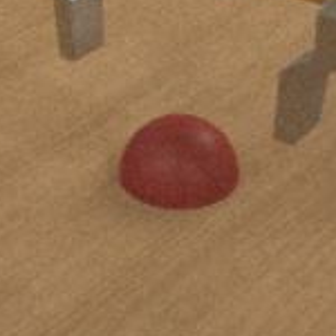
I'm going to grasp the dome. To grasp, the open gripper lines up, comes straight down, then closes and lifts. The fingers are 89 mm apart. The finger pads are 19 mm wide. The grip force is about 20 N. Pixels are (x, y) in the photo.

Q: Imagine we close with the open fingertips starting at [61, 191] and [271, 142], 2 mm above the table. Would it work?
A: Yes.
